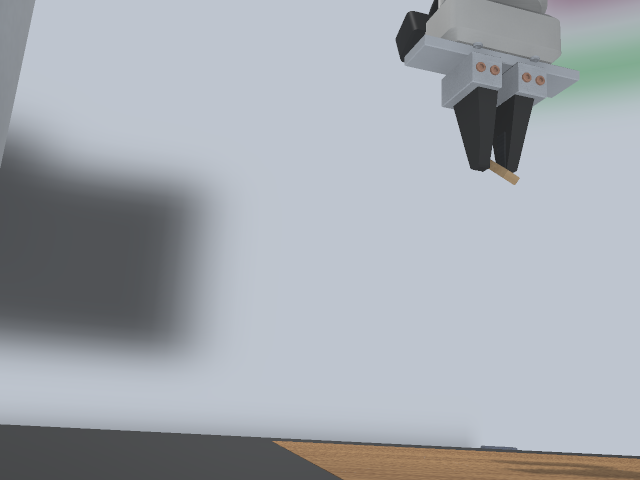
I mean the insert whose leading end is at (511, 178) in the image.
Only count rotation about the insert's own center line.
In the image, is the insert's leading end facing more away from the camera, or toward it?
toward
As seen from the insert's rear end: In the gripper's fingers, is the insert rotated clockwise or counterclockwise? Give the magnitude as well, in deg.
counterclockwise, 19°
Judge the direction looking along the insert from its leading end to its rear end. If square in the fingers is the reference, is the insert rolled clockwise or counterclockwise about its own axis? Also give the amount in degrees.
clockwise, 19°
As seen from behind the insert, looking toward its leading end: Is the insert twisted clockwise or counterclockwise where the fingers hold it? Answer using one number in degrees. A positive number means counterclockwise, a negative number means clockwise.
19
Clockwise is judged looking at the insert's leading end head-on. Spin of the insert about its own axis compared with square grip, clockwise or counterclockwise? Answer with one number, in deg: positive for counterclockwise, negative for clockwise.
-19
